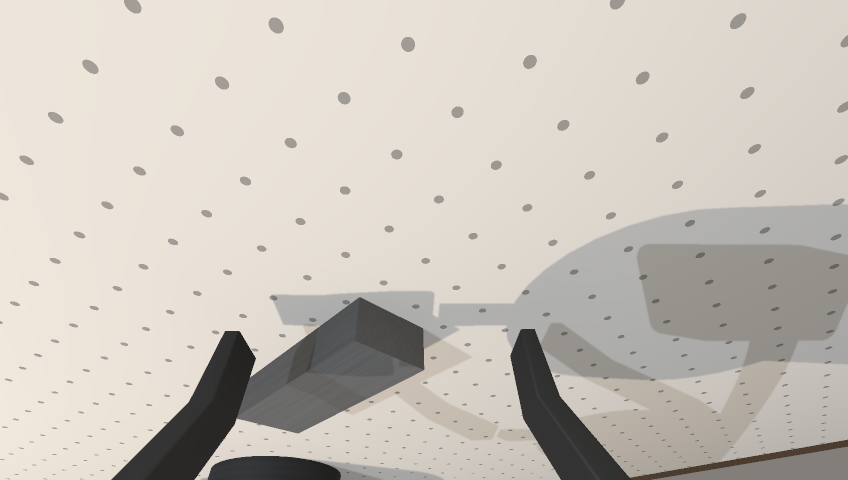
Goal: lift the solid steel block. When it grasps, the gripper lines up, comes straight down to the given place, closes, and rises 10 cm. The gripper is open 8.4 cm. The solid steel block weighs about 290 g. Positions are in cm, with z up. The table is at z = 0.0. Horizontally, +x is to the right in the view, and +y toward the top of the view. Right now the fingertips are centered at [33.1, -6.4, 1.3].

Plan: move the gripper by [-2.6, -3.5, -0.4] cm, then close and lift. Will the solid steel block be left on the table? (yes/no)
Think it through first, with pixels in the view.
Open fingertips: [213, 383] and [432, 381]
Their height above the table: 0.9 cm
Way in: clear.
The fingers overlap it by 0.7 cm from their tips.
Width at the pads: 5.0 cm
Once gripped, the pads press on it head-on.
Weight: about 290 g
Center of mass: [324, 375], 0.4 cm horizontally from the middle of where it's gripped
The pads can hold that.
Answer: no

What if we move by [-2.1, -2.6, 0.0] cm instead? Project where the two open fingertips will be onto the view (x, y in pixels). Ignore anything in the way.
[214, 383] and [447, 381]

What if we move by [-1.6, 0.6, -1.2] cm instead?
[204, 304] and [463, 303]
